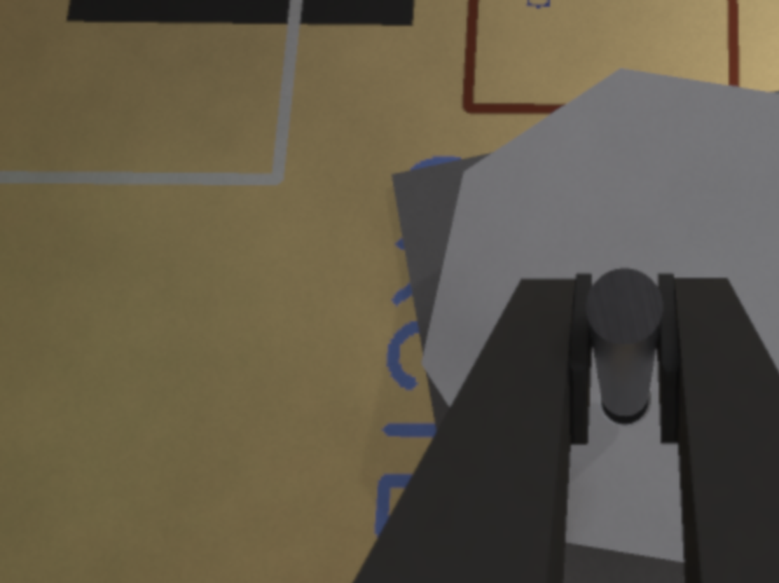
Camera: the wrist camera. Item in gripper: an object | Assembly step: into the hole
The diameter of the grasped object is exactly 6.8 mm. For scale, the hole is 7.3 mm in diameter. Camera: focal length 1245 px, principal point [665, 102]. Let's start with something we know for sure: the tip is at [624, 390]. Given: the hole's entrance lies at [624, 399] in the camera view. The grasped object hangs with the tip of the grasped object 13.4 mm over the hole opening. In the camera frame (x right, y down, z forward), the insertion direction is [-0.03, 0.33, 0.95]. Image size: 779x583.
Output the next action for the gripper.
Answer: It's lined up and straight, so slide it straight in.
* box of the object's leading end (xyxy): [600, 366, 649, 415]
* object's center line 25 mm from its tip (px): [624, 367]
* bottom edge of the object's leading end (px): [624, 415]
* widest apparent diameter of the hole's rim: 50 px
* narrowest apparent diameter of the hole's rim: 48 px
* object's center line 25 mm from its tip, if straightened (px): [624, 368]
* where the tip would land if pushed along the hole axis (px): [624, 400]
